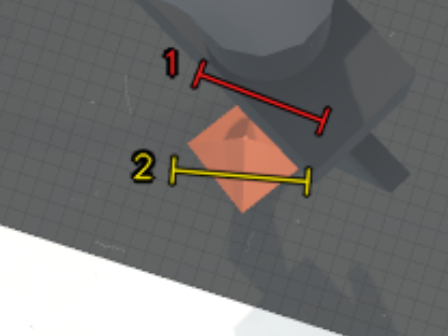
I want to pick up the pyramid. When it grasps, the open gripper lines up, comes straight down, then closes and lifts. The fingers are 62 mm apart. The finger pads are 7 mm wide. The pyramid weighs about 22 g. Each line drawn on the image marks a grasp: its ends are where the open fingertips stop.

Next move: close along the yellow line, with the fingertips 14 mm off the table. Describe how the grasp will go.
It slips out of the fingers as they lift.
